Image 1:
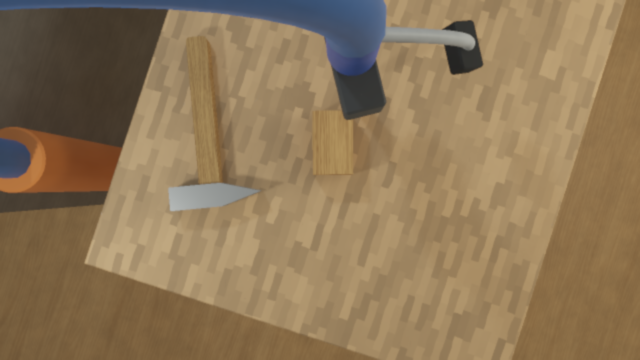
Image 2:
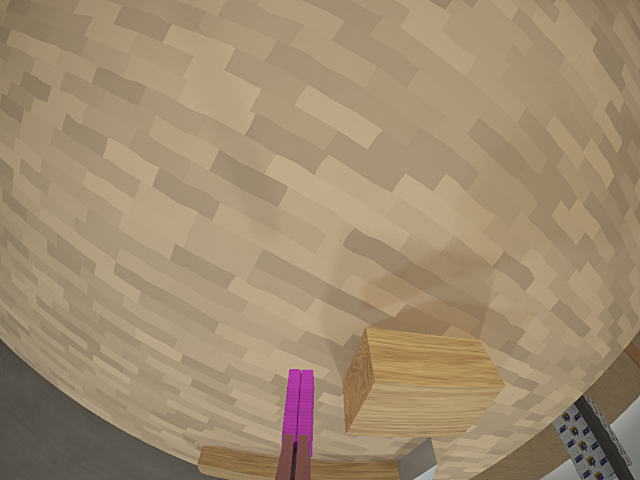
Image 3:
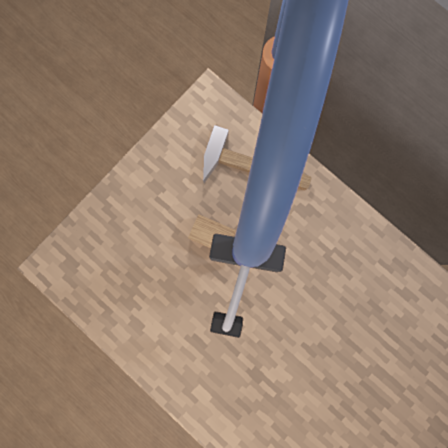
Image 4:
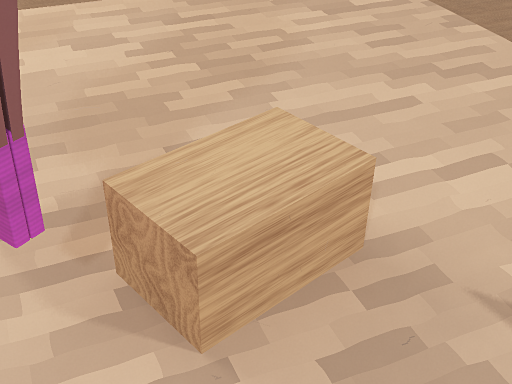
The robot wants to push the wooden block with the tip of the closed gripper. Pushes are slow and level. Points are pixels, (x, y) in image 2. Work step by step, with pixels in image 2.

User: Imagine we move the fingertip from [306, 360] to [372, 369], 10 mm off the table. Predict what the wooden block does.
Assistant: Center of mass: [419, 387]
The line of the push goes through the center of mass.
That leaves almost no lever to turn it.
Answer: It slides along with almost no turn.
